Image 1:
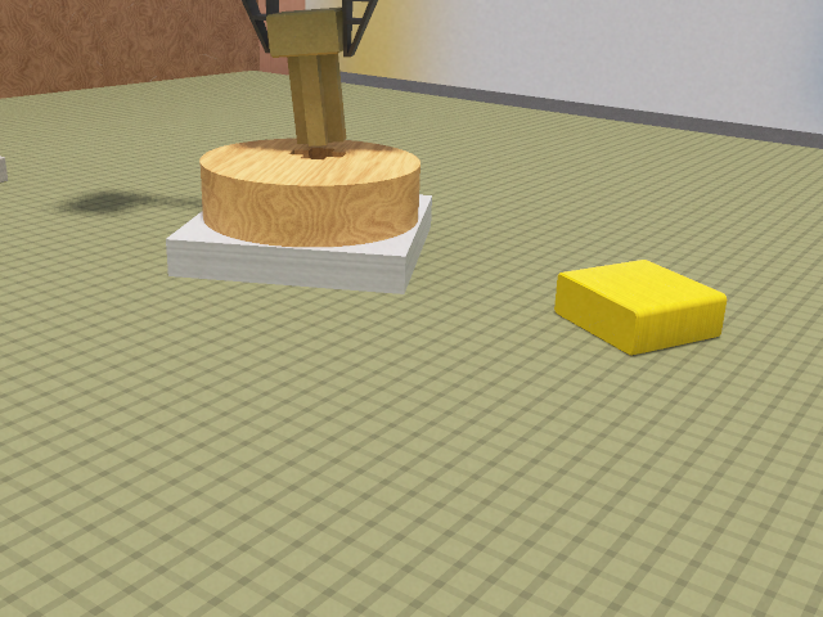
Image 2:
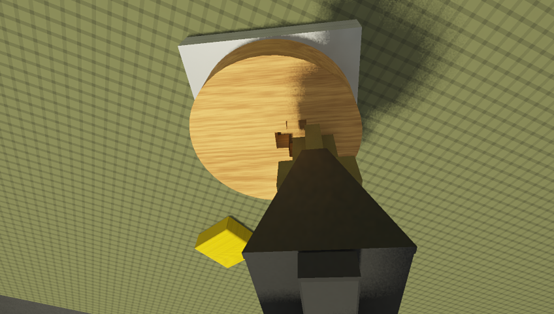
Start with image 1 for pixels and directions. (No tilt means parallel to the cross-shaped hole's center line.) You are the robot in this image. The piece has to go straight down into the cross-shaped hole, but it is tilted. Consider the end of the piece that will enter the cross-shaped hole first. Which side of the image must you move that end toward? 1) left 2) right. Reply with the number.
1
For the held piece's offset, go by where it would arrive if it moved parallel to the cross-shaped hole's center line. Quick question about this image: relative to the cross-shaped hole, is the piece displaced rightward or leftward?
It's displaced rightward.
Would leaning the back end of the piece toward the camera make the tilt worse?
No
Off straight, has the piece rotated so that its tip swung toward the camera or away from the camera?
Toward the camera
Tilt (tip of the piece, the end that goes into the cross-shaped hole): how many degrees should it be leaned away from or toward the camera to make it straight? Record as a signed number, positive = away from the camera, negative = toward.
1.6°
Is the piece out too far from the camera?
Yes
